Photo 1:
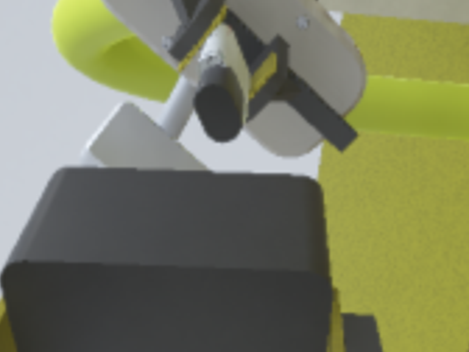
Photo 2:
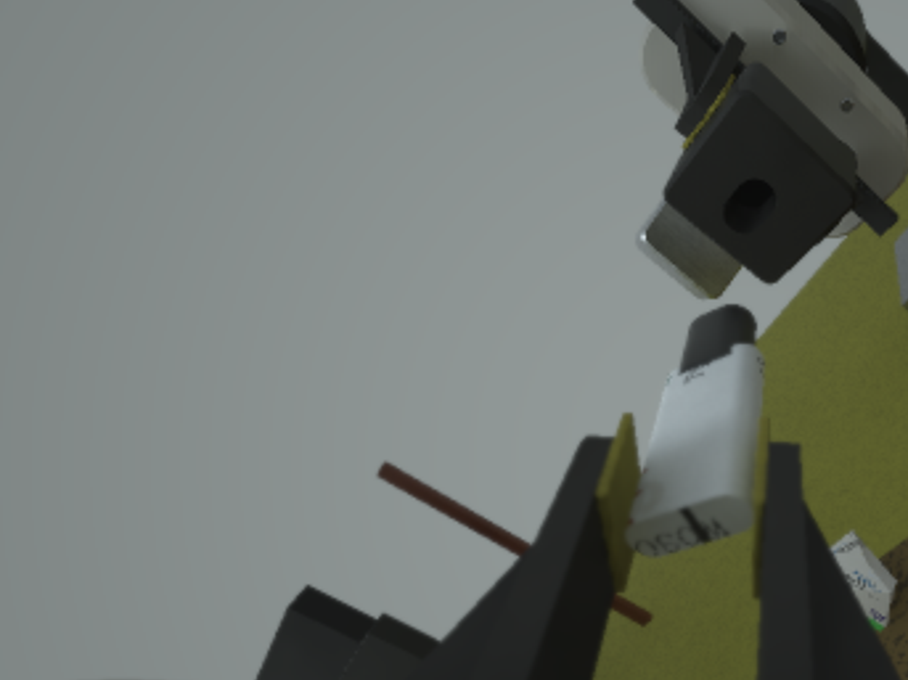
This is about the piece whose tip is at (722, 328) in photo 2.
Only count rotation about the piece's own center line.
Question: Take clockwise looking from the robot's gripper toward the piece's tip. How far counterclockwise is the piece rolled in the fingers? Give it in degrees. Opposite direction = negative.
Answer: 26
